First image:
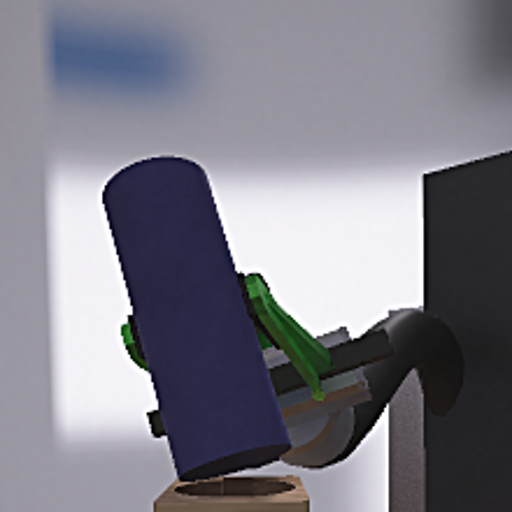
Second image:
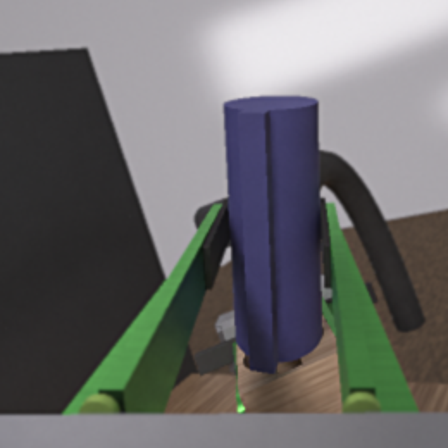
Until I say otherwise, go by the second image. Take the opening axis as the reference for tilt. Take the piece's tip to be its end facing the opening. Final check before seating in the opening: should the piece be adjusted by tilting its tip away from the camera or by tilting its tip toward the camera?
It should be adjusted by tilting its tip 15.6° toward the camera.

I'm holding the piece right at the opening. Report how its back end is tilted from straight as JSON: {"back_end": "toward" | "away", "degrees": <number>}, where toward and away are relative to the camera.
{"back_end": "toward", "degrees": 15.6}

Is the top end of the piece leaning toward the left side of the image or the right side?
Right side

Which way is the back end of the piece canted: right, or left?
It's canted right.

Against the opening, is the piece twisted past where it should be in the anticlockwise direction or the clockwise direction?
clockwise

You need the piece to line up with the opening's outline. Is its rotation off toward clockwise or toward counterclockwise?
It's off toward clockwise.

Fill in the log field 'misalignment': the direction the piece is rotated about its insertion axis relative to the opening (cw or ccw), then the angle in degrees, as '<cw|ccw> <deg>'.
cw 24.0

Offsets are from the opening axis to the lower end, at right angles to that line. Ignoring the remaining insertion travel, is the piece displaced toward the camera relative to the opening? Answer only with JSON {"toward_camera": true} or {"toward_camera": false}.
{"toward_camera": true}
